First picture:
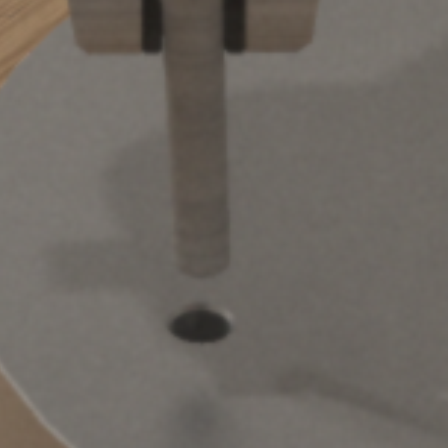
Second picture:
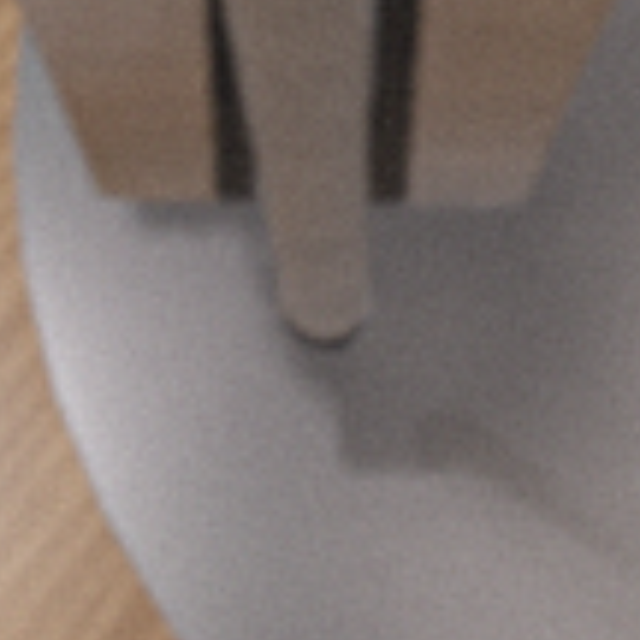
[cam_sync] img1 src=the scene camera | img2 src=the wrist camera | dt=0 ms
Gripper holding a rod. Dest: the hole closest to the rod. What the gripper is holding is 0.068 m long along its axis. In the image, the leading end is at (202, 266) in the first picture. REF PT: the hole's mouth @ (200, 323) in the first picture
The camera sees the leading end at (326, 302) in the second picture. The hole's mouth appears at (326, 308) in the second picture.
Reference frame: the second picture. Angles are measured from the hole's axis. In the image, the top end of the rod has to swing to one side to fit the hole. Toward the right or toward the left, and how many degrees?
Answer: Toward the right, 2°
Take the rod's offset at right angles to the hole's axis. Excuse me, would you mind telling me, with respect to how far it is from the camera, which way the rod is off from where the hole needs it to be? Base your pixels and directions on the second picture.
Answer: Too near the camera
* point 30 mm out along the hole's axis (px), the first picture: (203, 106)
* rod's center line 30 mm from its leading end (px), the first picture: (193, 45)
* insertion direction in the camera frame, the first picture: [-0.02, 0.78, 0.63]
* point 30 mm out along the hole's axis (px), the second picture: (332, 174)
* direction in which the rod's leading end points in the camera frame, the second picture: [0.06, 0.29, 0.96]
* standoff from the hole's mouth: 10.1 mm
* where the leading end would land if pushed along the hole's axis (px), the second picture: (325, 338)
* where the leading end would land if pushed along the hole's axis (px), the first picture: (201, 336)
